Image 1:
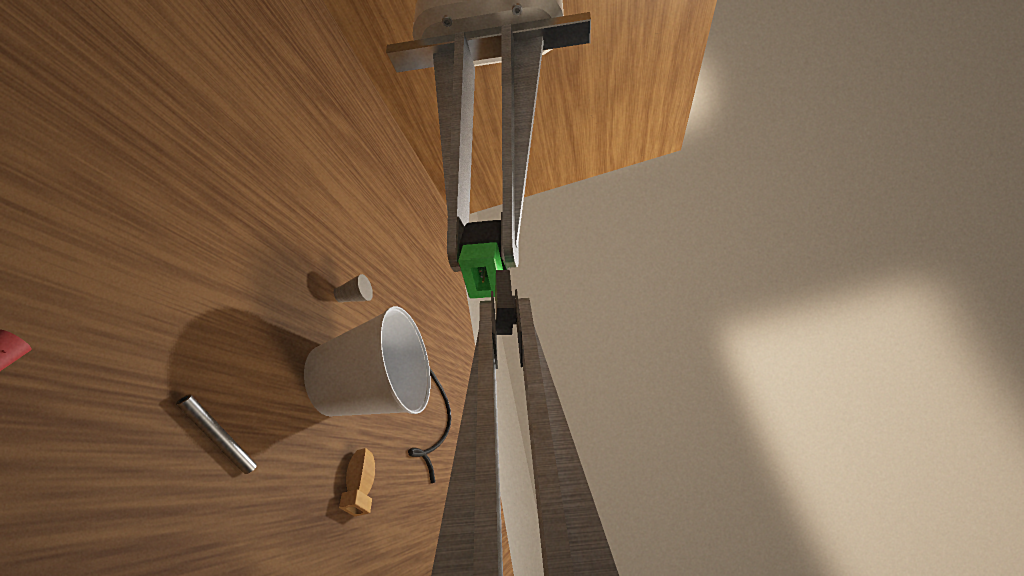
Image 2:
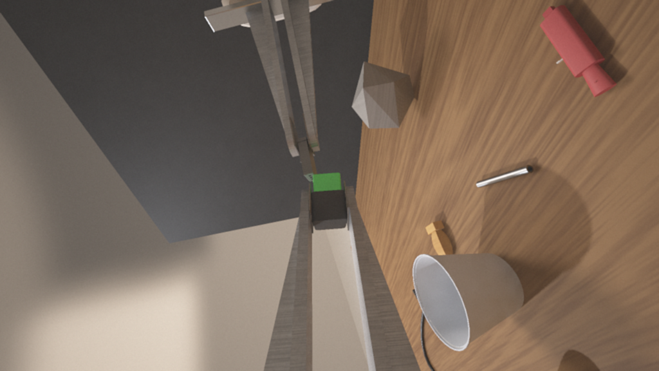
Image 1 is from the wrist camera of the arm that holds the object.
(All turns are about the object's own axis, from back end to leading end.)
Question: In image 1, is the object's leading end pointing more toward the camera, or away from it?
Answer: away
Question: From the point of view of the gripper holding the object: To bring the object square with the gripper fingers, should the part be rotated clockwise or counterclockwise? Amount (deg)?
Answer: 5.7 degrees counterclockwise
